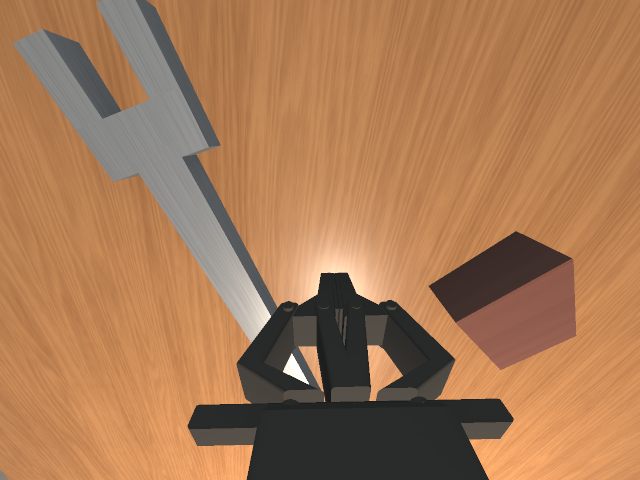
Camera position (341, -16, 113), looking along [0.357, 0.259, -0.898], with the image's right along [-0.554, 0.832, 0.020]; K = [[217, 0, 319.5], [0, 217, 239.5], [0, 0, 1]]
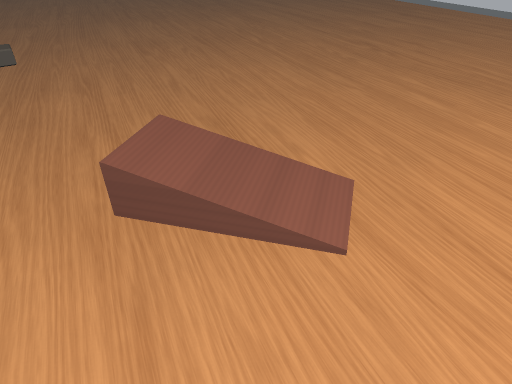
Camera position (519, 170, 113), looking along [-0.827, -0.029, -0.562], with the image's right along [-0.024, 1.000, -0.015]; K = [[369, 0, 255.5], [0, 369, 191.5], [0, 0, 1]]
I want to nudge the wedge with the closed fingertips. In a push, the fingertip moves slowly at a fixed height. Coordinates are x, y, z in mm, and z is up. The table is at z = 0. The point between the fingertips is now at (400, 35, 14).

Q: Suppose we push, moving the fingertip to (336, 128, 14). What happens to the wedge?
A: It slides, and turns clockwise by about 15° (seen from above).

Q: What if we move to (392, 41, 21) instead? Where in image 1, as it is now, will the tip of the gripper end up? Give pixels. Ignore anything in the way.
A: (353, 290)

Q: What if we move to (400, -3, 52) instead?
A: (256, 308)

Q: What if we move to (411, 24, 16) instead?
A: (306, 293)

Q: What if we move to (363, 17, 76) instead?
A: (386, 315)
